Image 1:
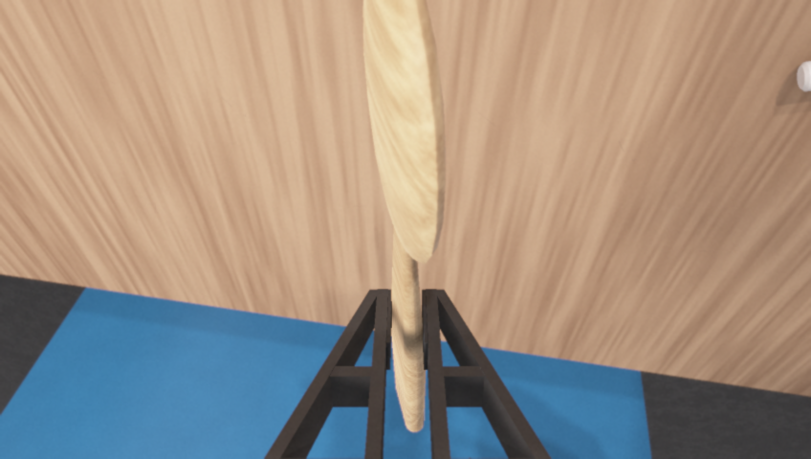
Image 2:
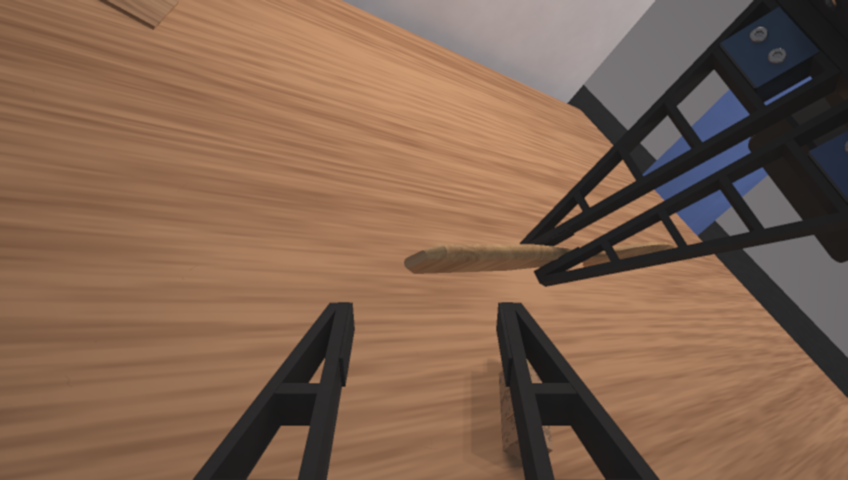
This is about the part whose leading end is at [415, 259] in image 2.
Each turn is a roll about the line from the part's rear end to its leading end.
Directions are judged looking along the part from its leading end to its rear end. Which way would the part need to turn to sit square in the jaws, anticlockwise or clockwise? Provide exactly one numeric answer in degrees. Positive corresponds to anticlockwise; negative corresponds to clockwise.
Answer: 15.0

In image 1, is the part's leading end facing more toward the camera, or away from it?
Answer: away
